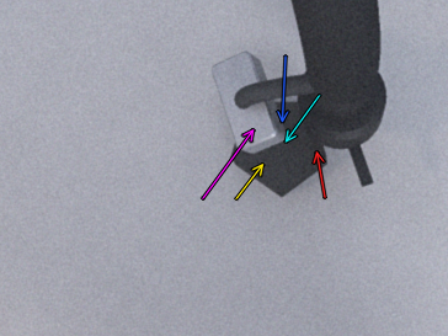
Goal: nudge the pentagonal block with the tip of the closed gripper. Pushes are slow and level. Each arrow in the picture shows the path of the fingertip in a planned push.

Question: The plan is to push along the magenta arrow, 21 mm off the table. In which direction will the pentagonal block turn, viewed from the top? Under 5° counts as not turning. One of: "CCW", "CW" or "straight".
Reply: CW
